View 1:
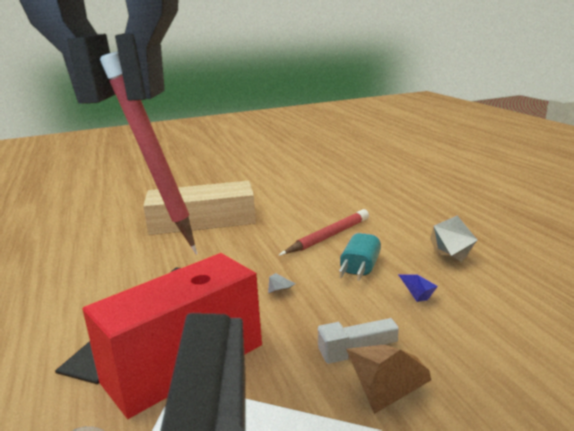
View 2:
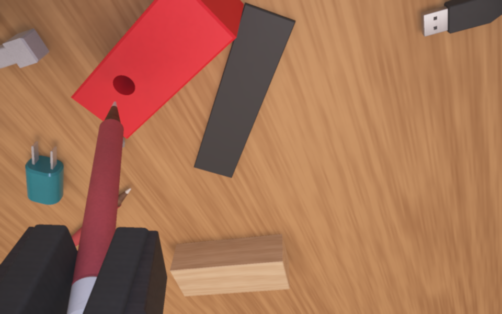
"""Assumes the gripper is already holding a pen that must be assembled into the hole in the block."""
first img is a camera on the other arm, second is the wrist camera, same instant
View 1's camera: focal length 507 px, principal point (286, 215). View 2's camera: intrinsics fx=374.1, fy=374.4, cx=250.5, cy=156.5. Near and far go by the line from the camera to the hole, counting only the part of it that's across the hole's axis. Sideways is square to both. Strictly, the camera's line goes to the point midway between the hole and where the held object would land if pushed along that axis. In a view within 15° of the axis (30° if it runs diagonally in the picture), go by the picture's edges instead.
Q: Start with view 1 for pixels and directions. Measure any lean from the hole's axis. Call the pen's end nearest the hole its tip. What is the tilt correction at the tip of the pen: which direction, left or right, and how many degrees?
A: Left, 15°

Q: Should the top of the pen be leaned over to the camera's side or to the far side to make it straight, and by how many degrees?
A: To the camera's side, 4 degrees.
